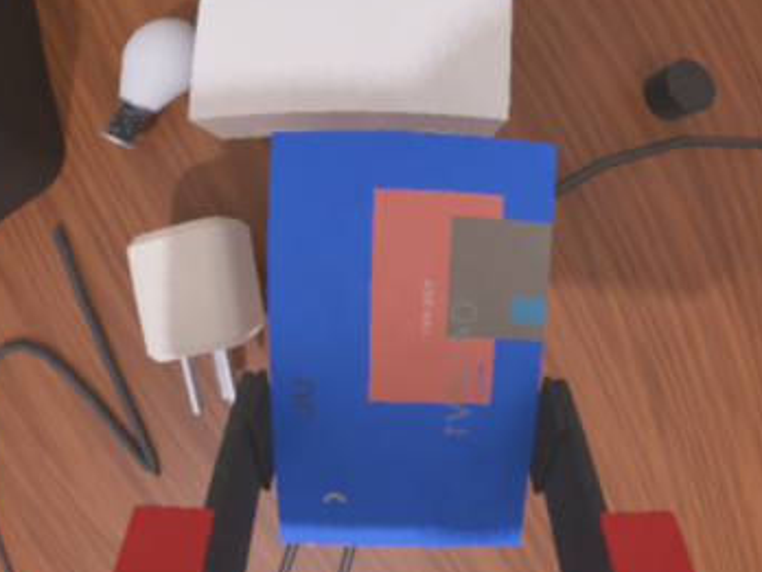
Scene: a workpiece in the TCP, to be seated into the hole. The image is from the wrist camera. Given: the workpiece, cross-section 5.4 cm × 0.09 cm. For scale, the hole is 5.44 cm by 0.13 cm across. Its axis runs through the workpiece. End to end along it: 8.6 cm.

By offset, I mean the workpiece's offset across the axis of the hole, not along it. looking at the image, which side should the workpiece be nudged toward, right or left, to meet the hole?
left
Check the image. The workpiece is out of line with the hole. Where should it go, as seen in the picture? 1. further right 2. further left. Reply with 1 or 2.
2
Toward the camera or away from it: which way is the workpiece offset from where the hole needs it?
Toward
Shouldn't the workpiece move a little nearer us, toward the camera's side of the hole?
No
